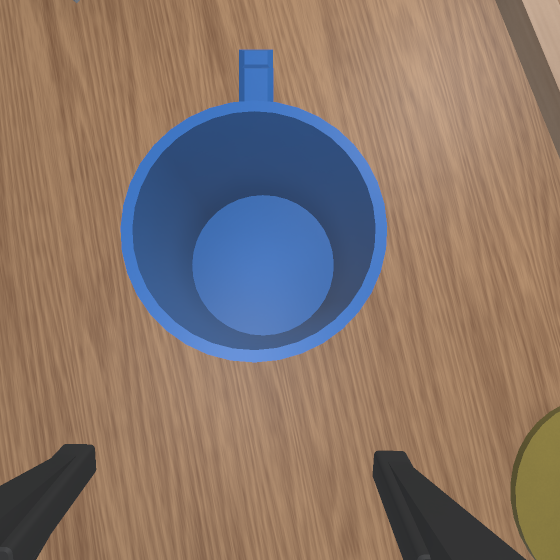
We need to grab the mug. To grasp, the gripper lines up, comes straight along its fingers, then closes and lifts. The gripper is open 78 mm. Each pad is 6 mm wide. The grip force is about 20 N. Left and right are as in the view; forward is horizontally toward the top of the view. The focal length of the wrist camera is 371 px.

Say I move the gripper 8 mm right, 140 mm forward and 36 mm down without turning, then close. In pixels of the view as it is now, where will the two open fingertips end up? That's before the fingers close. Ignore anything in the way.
(172, 71) and (360, 77)

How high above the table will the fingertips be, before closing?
48 mm

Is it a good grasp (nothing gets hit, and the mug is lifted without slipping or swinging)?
Yes.

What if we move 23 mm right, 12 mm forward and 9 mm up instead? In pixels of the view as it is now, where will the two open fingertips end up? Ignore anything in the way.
(170, 424) and (467, 431)

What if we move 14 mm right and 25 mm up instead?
(106, 503) and (469, 510)

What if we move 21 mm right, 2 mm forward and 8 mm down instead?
(180, 442) and (435, 447)
